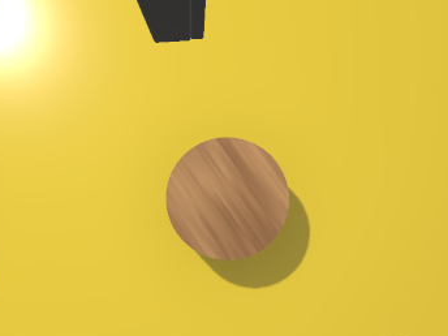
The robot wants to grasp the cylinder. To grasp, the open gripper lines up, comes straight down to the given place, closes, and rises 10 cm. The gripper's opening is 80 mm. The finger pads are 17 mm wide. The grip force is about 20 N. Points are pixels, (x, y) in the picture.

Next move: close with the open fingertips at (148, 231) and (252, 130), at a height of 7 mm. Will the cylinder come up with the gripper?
Yes
